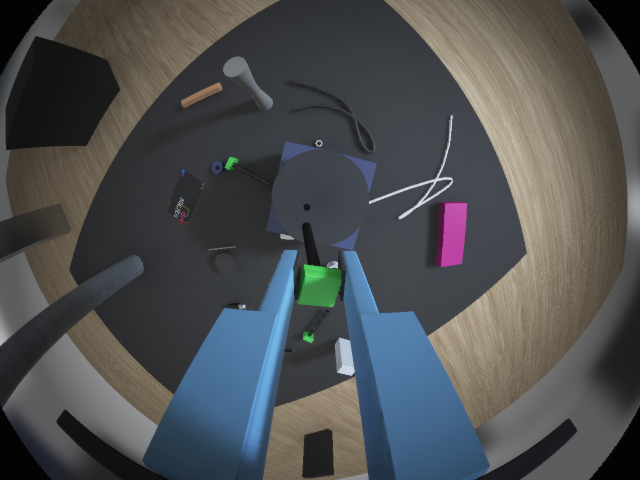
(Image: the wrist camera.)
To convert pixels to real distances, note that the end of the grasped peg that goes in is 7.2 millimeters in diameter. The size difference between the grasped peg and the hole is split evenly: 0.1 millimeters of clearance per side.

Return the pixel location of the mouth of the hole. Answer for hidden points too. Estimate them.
x=306, y=207
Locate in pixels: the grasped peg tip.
x=306, y=226
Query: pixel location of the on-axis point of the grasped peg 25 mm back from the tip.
x=309, y=241
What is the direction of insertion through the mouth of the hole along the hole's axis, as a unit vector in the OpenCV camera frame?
[0.00, -0.28, 0.96]
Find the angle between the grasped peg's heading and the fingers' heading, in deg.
13
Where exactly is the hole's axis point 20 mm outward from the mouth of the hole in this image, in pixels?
x=305, y=210
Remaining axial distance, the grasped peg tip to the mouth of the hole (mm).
Can't tell exactly from nearly end-on: probably 59 to 84 mm. A side view would help.
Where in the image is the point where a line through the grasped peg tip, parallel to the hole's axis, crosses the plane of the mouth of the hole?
x=310, y=212
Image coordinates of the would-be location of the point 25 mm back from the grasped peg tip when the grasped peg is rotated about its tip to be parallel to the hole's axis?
x=304, y=234
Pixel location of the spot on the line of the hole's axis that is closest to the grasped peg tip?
x=301, y=219
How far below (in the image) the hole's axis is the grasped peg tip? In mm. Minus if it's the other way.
6
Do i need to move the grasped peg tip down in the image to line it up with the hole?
No
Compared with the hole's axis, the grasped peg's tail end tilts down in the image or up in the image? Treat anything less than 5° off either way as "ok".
Down
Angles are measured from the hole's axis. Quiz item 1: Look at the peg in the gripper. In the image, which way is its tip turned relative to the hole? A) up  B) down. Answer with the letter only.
A
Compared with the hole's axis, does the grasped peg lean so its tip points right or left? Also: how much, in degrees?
8° left
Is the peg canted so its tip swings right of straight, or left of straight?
Left
